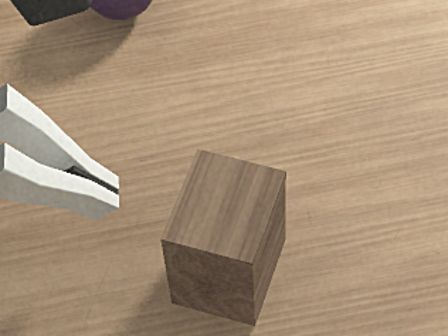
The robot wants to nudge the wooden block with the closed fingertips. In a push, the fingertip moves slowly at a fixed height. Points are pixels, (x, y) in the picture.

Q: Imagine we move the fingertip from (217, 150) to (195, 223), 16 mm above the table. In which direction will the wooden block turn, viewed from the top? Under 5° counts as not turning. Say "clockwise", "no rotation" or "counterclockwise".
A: counterclockwise
